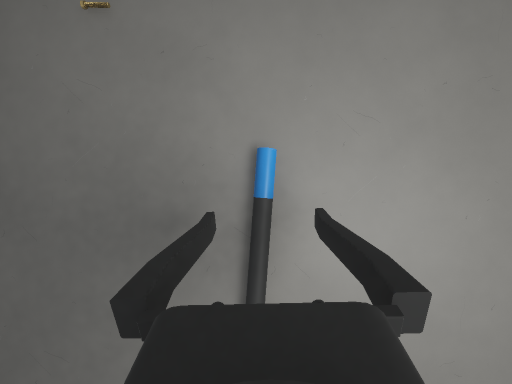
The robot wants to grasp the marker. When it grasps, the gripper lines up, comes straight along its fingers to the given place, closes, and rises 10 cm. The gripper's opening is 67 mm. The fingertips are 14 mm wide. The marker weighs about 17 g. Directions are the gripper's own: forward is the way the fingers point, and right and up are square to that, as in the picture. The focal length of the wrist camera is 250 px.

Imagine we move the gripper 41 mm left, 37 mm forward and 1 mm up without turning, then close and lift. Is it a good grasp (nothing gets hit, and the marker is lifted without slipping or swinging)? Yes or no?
No

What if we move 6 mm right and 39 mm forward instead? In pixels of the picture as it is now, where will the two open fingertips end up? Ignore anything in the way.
(230, 199) and (311, 196)

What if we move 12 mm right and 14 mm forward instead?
(234, 211) and (327, 208)

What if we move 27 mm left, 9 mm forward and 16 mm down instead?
(183, 236) and (274, 233)
